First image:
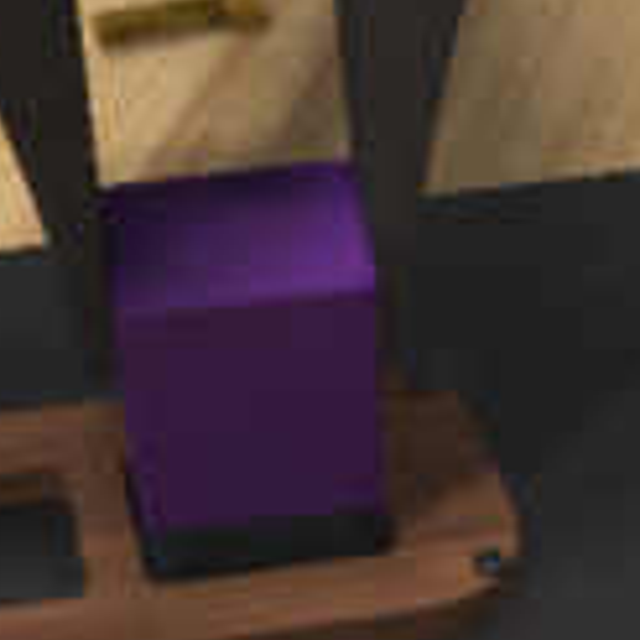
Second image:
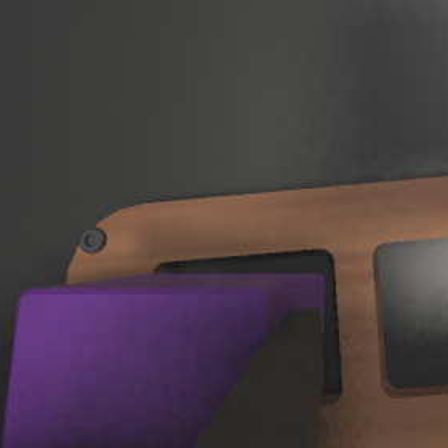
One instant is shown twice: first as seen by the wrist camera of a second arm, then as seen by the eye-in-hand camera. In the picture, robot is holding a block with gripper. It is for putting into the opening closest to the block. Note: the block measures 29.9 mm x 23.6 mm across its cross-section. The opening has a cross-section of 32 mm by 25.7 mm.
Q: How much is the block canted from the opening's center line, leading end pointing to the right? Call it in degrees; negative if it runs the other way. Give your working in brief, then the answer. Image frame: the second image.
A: Leading end at [230, 348]
30 mm back along its center line: [154, 384]
If it were straight, that would be at [142, 408]
The difference has a component of 10.4 px to the right
At about 7.97 px/mm, that's 10.4 / 7.97 = 1.3 mm
Its tail end leans asin(1.3 / 30) = 2° that way, so its leading end points to the left
Final answer: -2
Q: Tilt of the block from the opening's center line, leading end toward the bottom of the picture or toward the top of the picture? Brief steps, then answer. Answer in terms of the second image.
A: Leading end at [230, 348]
30 mm back along its center line: [154, 384]
If it were straight, that would be at [142, 408]
The difference has a component of 23.7 px toward the top of the picture
At about 8.48 px/mm, that's 23.7 / 8.48 = 2.8 mm
Its tail end leans asin(2.8 / 30) = 5° that way, so its leading end points toward the bottom of the picture
Final answer: down
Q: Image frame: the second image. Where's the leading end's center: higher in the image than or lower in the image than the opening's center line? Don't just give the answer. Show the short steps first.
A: Leading end at [230, 348], opening at [245, 331]
Gap along the axis ≈ 7.1 mm
Pushed straight in, it lands at [245, 338]
Its miss has a component of 6.3 px toward the bottom of the picture
Scale that way ≈ 6.06 px/mm
Offset = 6.3 / 6.06 = 1.0 mm
Final answer: lower
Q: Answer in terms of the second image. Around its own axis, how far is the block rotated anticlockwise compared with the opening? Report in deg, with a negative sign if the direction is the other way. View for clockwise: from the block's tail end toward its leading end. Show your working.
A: Across its leading end, its midline runs from [225, 423] to [235, 276]
Matched to the opening, that would run from [231, 422] to [229, 277]
So it's rolled about 5° clockwise
Final answer: -5
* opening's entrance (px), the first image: [256, 503]
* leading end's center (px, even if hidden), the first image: [254, 454]
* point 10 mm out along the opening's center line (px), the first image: [254, 442]
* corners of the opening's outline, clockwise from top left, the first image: [117, 457], [357, 424], [403, 552], [145, 588]
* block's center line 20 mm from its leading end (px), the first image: [243, 336]
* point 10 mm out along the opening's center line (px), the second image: [224, 346]
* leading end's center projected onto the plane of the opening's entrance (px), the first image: [255, 497]
